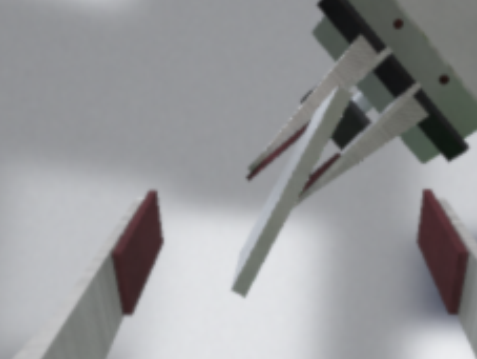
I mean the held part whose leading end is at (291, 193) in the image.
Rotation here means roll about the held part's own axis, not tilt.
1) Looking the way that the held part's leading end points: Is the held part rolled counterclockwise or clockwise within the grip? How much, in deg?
clockwise, 21°
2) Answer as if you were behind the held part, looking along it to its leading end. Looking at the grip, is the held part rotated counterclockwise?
no
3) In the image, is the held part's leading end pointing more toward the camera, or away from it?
toward
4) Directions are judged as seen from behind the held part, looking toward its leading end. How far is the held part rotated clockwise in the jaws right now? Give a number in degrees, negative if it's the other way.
21
